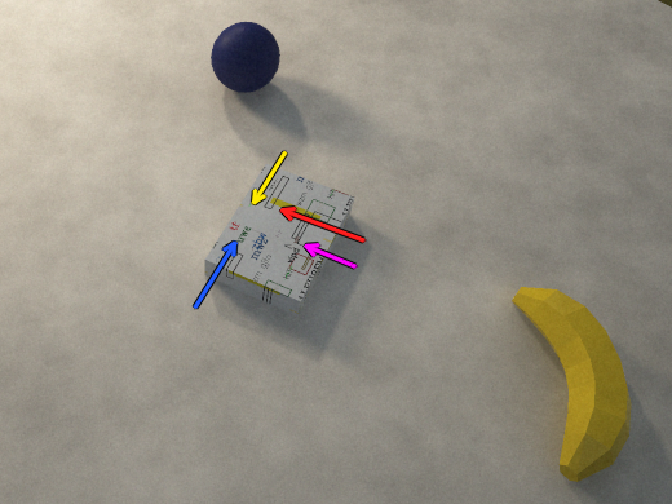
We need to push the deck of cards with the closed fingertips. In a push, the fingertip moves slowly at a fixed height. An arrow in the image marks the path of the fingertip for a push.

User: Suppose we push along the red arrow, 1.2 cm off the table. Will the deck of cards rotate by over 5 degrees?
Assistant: Yes.
